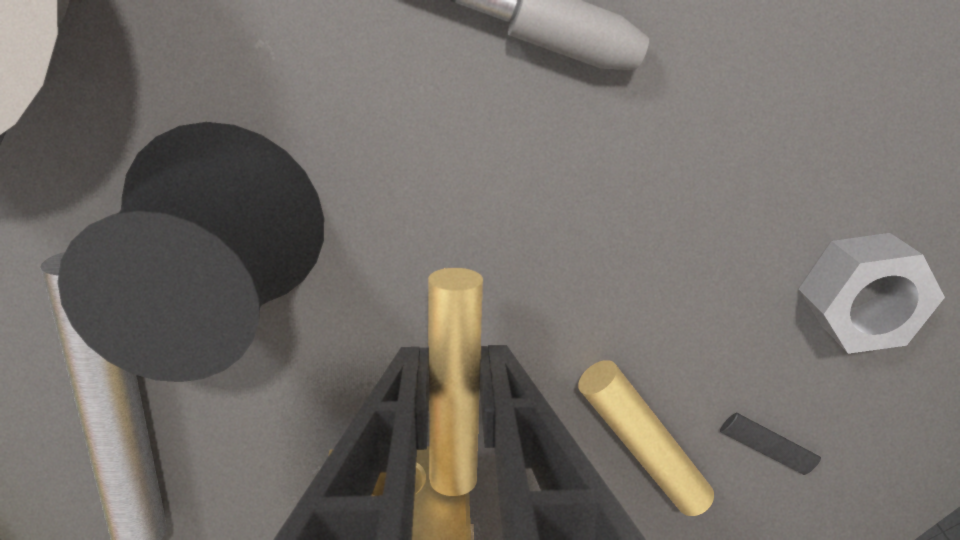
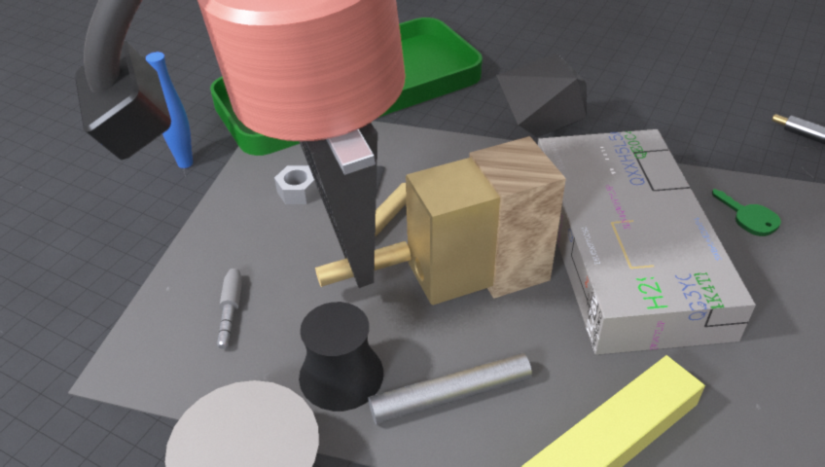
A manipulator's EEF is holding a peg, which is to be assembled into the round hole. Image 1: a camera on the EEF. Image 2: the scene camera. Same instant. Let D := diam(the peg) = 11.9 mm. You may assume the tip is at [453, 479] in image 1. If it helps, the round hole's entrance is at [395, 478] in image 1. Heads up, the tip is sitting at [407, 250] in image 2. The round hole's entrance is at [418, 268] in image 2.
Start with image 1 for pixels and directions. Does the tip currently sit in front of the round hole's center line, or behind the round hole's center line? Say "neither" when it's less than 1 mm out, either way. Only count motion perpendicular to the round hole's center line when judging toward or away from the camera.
in front

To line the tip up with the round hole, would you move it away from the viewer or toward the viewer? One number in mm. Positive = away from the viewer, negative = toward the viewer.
3.1

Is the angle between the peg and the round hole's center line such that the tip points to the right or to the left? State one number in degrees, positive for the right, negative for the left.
-2

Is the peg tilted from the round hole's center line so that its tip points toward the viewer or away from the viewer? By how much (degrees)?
2 degrees toward

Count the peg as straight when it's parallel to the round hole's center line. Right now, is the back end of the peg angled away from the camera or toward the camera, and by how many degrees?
Away from the camera, 2 degrees

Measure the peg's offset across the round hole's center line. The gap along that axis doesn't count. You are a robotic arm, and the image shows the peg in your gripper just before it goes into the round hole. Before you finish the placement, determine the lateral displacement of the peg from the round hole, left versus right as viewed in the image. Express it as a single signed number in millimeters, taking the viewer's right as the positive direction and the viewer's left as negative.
+14.6 mm

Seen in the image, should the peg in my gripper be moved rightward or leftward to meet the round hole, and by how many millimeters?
Leftward, 14.6 mm

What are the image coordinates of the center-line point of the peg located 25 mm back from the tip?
[454, 396]

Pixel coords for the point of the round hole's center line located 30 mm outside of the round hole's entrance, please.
[388, 381]

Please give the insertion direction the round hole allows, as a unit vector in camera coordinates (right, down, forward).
[0.00, 0.89, 0.45]

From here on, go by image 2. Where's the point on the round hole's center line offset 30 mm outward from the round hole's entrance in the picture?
[370, 283]

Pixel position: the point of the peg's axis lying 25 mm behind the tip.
[367, 262]

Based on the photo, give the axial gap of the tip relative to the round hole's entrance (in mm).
1.3

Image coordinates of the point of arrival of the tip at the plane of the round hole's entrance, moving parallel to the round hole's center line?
[409, 249]

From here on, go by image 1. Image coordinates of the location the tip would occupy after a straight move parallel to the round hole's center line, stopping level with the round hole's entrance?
[453, 483]
